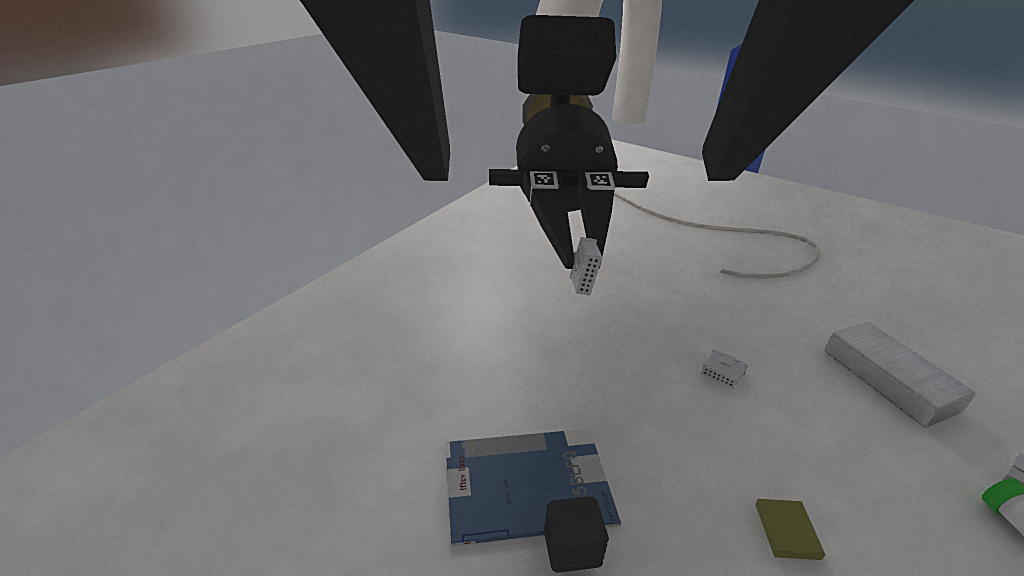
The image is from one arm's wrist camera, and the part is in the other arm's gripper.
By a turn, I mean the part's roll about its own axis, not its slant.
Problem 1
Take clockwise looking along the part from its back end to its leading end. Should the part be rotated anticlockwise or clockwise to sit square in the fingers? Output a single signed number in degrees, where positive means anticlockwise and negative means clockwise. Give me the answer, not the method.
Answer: -10

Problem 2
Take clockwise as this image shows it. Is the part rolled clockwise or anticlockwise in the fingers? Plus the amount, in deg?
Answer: 10 deg clockwise

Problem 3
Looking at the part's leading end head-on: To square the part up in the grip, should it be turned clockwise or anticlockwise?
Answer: anticlockwise

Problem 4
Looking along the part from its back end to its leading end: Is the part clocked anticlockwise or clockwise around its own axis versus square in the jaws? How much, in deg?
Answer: 10 deg anticlockwise
